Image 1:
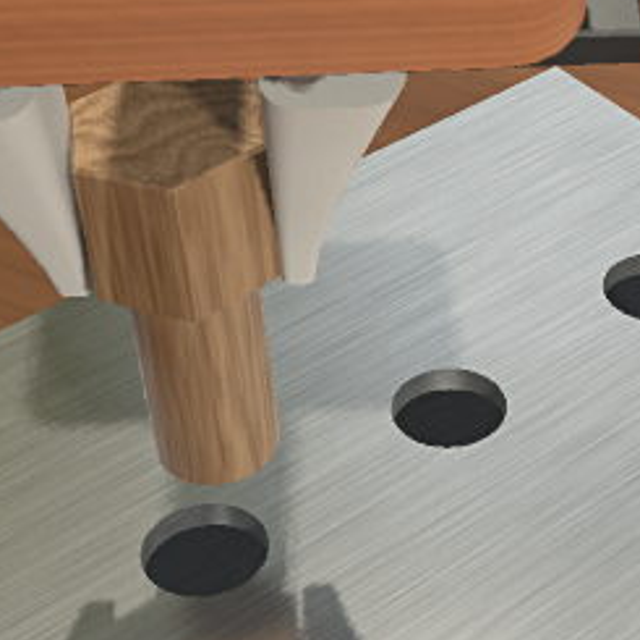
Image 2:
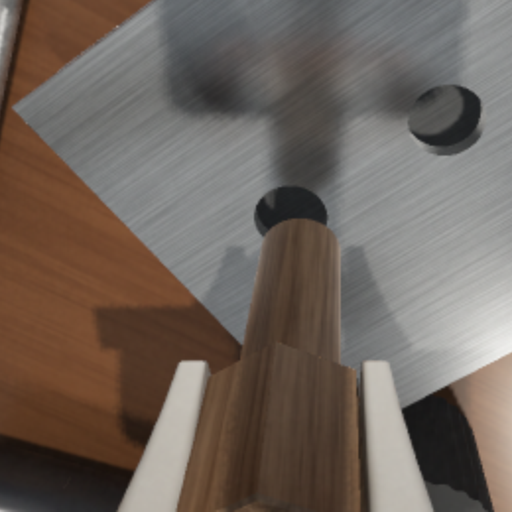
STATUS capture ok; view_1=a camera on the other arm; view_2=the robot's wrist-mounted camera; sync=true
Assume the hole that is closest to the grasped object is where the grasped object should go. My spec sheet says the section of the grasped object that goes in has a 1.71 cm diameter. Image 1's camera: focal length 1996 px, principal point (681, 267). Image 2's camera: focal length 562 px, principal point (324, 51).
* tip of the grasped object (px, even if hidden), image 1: (218, 445)
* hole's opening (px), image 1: (205, 549)
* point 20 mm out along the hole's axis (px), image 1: (191, 449)
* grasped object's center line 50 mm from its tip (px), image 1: (173, 168)
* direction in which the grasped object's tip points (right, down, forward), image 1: [-0.04, 0.74, 0.67]
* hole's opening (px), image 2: (290, 217)
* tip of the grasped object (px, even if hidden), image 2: (301, 247)
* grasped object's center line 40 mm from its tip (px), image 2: (284, 429)
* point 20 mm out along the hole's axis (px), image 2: (285, 273)
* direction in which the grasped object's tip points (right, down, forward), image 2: [0.02, -0.36, 0.93]
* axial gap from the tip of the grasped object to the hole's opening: 16.5 mm
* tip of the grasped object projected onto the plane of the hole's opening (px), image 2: (303, 203)
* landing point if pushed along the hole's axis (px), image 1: (228, 527)
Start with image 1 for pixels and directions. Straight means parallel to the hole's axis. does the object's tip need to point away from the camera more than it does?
no
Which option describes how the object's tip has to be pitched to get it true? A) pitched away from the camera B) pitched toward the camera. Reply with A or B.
B
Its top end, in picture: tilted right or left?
left
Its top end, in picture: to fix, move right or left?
right
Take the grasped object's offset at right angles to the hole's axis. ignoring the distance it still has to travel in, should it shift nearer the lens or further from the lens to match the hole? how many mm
nearer the lens, 3.6 mm
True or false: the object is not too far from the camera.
False
